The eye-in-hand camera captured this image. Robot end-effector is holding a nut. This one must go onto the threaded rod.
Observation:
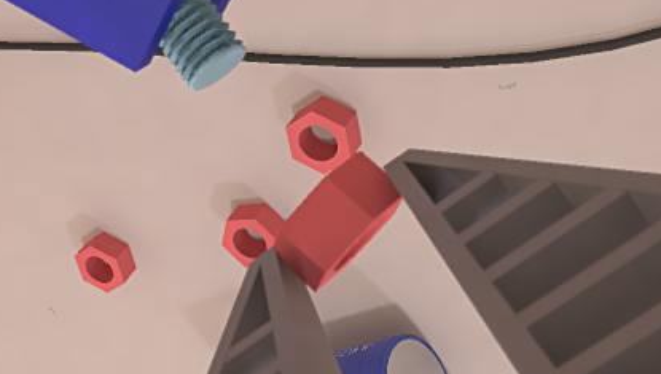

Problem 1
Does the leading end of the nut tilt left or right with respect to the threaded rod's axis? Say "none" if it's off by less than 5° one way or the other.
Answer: Left

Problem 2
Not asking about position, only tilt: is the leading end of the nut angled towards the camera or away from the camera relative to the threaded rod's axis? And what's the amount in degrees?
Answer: 1° away

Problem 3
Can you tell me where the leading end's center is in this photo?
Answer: (314, 201)

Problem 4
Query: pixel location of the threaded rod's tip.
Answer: (219, 70)

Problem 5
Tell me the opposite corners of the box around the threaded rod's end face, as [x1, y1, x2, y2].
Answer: [190, 47, 247, 91]

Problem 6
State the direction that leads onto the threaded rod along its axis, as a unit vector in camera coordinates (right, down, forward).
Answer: [-0.55, -0.82, 0.19]

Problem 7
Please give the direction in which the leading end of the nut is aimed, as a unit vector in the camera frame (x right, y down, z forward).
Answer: [-0.70, -0.68, 0.24]

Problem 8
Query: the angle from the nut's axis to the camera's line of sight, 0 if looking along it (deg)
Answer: 82

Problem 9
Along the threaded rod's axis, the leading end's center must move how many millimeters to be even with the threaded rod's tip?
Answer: 23.0 mm

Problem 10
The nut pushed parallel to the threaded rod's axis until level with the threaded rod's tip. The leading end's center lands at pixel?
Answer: (218, 70)
